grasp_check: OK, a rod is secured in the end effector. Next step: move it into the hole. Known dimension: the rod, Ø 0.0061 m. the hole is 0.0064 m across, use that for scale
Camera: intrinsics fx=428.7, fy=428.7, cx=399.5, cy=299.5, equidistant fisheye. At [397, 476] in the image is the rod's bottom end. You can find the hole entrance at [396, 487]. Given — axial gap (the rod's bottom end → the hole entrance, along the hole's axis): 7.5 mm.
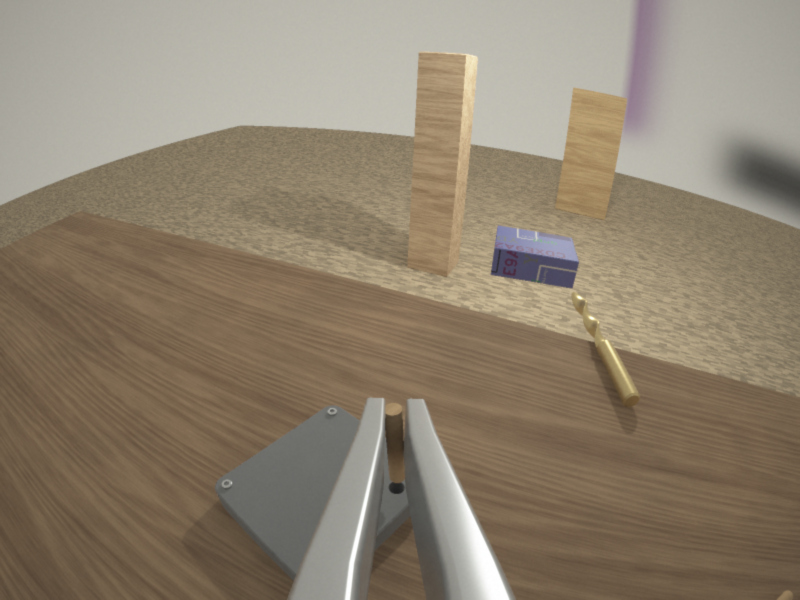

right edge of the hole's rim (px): [404, 488]
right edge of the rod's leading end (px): [405, 476]
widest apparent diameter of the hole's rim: 16 px
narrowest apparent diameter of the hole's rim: 13 px
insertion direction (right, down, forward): [-0.04, 0.86, 0.51]
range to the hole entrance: 17.3 cm
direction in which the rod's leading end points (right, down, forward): [0.04, 0.89, 0.46]
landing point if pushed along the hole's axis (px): [396, 487]
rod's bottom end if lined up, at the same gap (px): [397, 476]

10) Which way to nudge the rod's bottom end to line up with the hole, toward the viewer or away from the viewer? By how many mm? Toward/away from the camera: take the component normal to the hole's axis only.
0.0 mm

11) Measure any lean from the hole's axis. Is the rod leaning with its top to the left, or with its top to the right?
Top to the left

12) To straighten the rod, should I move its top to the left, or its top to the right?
Top to the right

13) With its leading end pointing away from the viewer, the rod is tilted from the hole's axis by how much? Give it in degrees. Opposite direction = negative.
-4

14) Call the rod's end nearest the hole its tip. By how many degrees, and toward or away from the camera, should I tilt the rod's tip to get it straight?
4 degrees, away from the camera.
